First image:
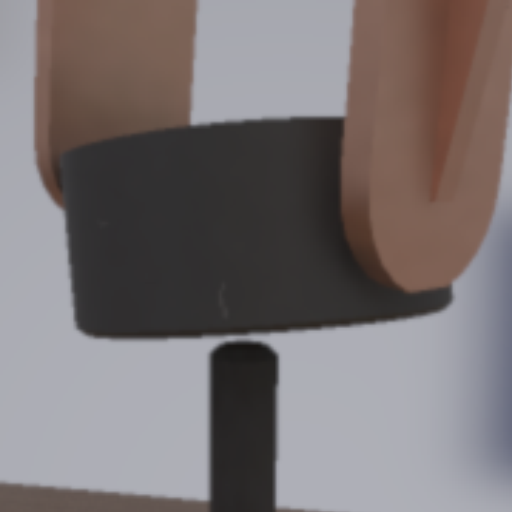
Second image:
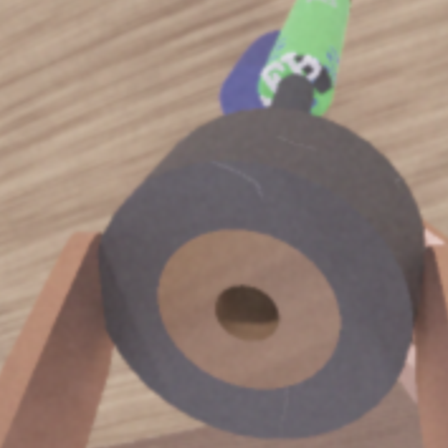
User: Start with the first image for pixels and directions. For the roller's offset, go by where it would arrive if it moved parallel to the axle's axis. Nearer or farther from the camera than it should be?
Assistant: nearer

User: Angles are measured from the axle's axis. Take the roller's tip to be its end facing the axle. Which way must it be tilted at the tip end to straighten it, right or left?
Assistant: left

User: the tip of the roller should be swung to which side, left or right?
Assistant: left

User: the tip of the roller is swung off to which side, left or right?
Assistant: right

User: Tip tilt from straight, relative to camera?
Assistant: 5° toward the camera.

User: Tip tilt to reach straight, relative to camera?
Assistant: 5° away from the camera.

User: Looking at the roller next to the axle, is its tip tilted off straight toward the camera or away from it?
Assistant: Its tip is tilted off toward the camera.

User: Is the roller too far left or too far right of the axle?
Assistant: right
